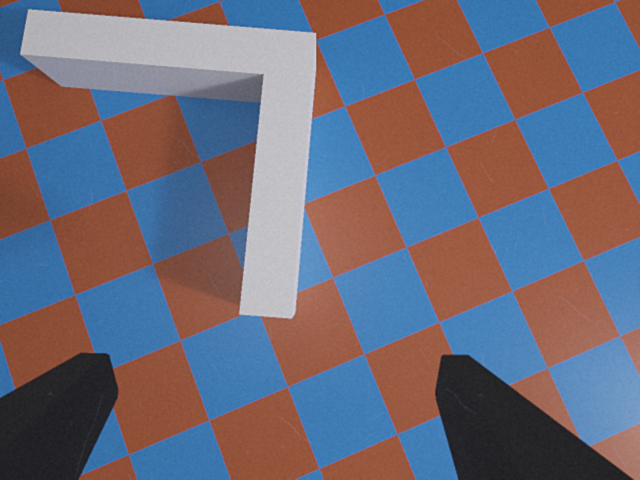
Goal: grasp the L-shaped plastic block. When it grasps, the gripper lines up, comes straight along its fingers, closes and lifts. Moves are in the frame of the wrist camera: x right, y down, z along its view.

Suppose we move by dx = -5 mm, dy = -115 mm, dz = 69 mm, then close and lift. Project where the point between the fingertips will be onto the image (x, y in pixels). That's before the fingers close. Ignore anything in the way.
(283, 62)

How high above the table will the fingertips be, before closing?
36 mm

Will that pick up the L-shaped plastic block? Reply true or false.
false

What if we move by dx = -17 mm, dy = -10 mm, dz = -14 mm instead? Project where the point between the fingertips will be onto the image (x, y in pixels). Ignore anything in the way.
(198, 348)

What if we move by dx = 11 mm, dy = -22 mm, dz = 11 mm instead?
(318, 284)

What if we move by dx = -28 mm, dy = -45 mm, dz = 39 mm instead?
(212, 215)

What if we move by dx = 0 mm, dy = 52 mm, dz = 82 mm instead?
(296, 420)

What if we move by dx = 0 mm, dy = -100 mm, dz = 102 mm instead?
(298, 119)

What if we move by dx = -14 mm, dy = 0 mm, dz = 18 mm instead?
(239, 353)

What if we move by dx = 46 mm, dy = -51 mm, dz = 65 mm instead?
(399, 203)

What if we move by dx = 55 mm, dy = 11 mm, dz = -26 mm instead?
(542, 476)
